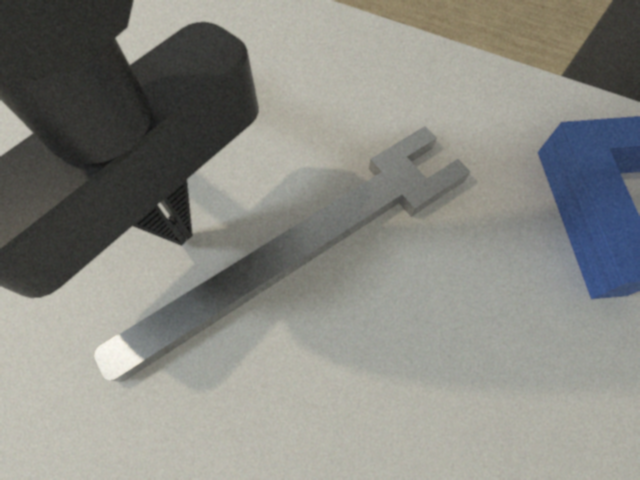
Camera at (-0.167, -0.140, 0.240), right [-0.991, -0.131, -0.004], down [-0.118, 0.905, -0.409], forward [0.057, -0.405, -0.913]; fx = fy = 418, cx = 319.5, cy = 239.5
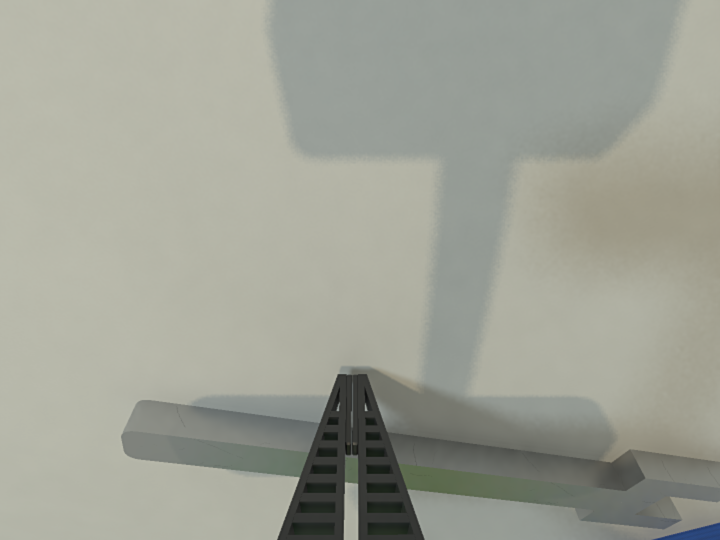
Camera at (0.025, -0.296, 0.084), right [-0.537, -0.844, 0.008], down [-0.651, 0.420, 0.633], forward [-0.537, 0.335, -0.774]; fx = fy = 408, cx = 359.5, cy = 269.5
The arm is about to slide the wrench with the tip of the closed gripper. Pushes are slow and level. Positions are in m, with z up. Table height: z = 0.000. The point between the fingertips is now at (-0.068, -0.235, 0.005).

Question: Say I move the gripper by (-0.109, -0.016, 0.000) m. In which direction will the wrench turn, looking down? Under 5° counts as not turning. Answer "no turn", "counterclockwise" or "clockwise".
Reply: no turn

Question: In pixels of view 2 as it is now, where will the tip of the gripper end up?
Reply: (512, 489)

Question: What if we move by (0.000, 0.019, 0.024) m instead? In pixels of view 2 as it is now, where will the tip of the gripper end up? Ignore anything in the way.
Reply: (297, 468)

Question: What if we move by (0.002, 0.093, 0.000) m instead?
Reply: (154, 455)

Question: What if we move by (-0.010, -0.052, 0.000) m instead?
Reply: (518, 338)
